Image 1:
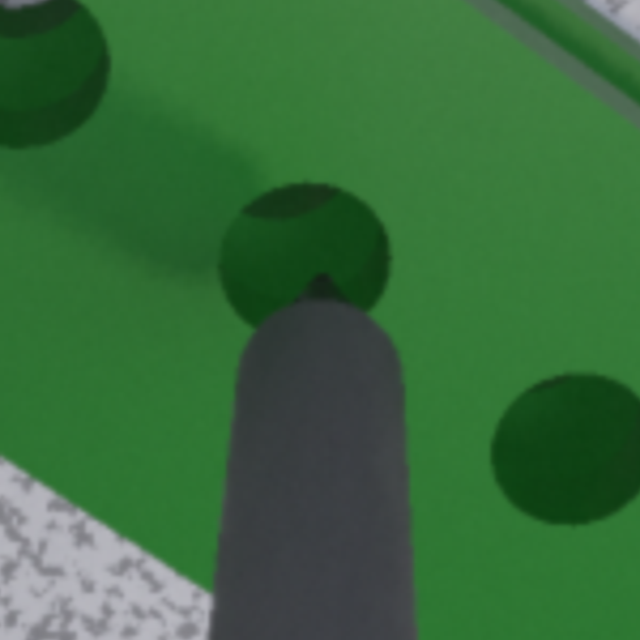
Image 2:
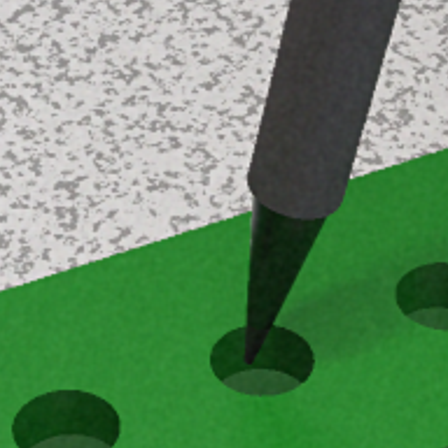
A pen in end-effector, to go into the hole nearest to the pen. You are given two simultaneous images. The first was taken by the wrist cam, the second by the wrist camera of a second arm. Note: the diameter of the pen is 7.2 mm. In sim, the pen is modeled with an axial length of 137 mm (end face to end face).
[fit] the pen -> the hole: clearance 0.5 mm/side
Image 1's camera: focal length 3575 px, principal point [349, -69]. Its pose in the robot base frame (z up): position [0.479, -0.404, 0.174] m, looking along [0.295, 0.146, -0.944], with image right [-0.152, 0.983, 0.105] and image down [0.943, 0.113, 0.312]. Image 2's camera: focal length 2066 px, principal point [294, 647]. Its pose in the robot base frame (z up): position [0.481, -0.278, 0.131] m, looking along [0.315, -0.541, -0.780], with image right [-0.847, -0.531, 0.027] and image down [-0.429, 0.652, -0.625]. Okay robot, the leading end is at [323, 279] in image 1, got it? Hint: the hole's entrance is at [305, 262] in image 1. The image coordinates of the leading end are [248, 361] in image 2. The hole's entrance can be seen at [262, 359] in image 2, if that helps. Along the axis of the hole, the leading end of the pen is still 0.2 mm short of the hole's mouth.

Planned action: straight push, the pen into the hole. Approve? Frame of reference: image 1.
Not yet. Swing the pen's rear end 3.9 degrees to the right and 10.2 degrees further from the camera, pivoting on its leading end. Shift the pen 0.6 mm to the left and 1.0 mm nearer to the camera. Then push it straight in.
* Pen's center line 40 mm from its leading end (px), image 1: [314, 557]
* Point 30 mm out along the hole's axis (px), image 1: [375, 564]
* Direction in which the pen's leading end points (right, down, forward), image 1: [0.00, -0.16, 0.99]
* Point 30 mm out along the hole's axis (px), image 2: [268, 36]
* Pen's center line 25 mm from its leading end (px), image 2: [319, 98]
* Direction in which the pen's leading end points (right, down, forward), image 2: [-0.21, 0.64, 0.74]
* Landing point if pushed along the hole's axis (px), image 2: [248, 363]
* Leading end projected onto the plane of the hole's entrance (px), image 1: [322, 277]
